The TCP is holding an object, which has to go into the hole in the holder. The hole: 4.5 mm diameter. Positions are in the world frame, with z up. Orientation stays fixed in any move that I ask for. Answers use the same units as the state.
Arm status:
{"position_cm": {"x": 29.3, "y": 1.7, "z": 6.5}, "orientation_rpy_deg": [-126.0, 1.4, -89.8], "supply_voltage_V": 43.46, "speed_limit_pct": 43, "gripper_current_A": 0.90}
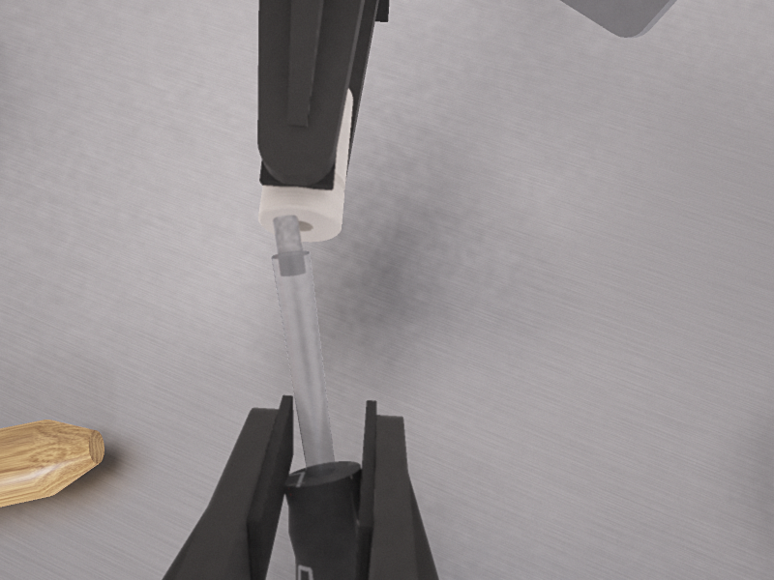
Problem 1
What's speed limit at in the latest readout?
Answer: 43%
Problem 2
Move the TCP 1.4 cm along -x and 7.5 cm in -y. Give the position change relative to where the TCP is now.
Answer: {"x": -1.4, "y": -7.5, "z": 0.0}
